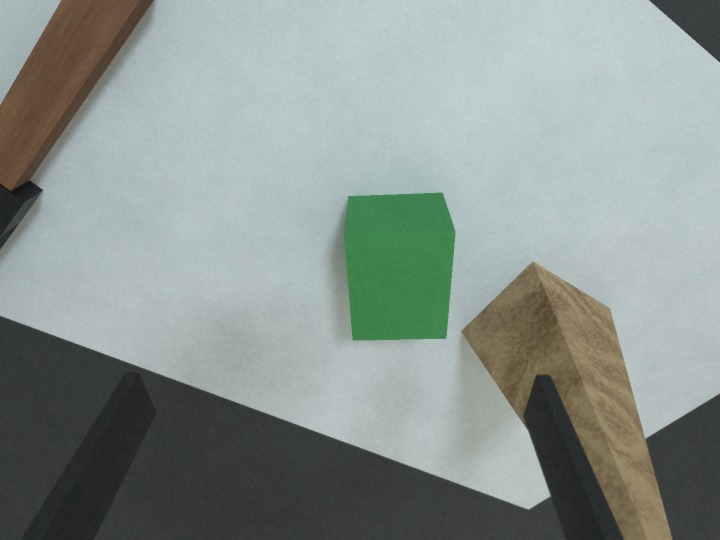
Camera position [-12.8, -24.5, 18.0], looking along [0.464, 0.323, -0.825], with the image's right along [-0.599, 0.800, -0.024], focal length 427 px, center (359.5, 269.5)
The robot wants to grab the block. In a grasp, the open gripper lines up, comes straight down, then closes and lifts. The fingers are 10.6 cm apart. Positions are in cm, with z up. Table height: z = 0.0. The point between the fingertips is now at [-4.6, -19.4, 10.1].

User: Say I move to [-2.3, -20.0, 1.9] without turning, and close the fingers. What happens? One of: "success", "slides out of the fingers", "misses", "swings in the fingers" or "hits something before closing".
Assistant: hits something before closing

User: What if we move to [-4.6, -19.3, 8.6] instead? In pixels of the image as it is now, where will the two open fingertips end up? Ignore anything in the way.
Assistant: [172, 354] and [515, 356]

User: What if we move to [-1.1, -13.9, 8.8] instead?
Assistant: [267, 471] and [543, 474]

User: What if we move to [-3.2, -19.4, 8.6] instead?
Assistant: [152, 378] and [480, 380]

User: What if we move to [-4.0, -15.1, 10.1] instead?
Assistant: [269, 456] and [603, 460]
